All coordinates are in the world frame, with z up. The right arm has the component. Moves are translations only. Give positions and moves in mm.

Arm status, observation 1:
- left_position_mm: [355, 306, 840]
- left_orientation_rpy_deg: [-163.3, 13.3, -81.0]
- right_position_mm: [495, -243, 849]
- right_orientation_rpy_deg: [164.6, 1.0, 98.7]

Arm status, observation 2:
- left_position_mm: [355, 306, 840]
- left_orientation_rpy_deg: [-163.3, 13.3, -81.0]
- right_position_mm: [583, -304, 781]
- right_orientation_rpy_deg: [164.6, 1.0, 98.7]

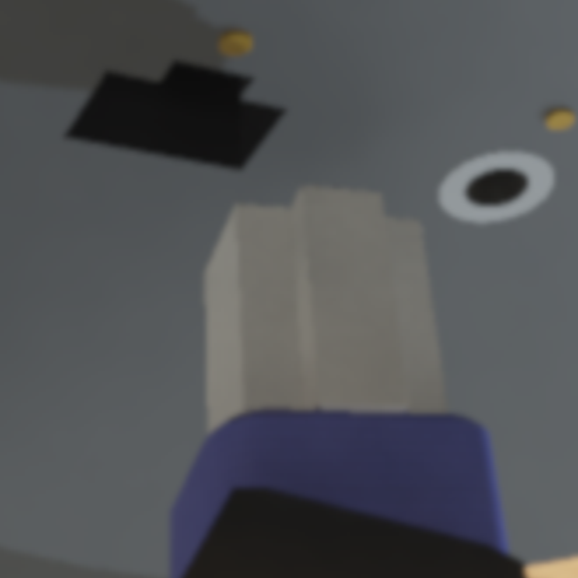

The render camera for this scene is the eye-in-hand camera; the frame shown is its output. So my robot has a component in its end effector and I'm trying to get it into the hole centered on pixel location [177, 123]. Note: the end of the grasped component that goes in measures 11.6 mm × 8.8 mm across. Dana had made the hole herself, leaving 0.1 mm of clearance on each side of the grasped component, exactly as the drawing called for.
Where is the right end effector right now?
[583, -304, 781]
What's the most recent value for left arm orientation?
[-163.3, 13.3, -81.0]
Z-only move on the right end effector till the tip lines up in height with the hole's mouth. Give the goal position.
[583, -304, 773]
